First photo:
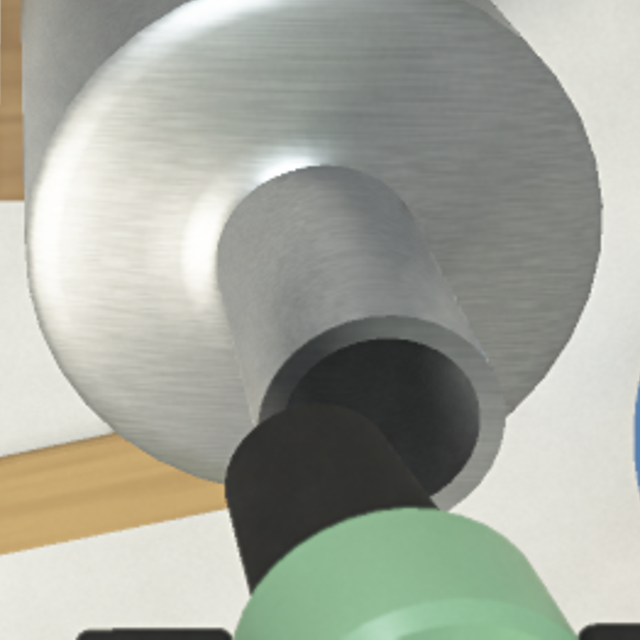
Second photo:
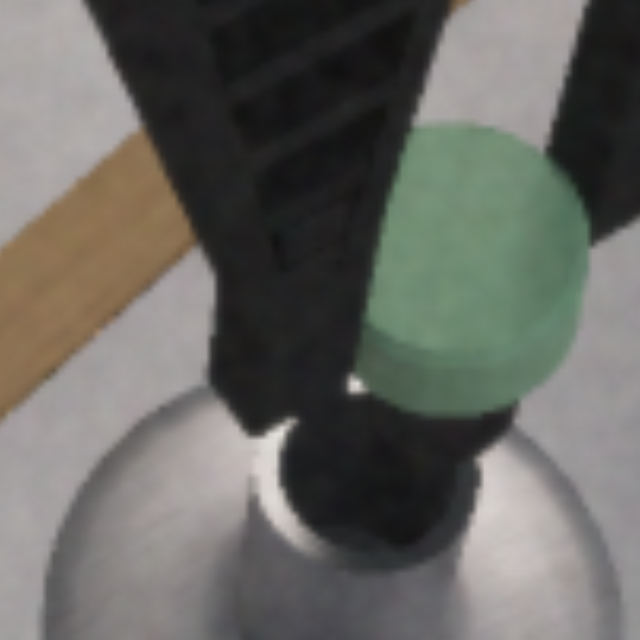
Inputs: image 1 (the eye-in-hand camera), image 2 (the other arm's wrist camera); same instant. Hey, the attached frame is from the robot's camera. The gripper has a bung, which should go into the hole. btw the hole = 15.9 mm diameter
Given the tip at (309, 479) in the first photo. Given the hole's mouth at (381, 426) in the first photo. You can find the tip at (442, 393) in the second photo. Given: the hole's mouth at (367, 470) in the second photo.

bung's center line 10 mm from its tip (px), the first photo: (346, 557)
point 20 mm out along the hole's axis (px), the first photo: (438, 578)
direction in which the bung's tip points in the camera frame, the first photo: [-0.11, -0.33, 0.94]
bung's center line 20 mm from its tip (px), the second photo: (449, 294)
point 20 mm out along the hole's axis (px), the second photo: (390, 365)
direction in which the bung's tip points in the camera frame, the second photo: [0.04, 0.43, 0.90]
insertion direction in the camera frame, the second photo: [-0.04, 0.48, 0.88]
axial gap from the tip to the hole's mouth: 7.5 mm
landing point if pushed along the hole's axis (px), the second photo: (432, 432)
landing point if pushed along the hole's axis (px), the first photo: (294, 427)
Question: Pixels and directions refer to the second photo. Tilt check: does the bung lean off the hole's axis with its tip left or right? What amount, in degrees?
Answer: 4.2 degrees right
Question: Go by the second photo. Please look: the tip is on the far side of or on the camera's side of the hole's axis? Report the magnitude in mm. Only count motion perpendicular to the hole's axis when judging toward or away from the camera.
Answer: 5.1 mm to the far side
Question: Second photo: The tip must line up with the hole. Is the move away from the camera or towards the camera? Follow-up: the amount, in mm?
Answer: 5.1 mm towards
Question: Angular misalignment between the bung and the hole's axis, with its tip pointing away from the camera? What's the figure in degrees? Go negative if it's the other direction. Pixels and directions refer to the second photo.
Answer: +4.4
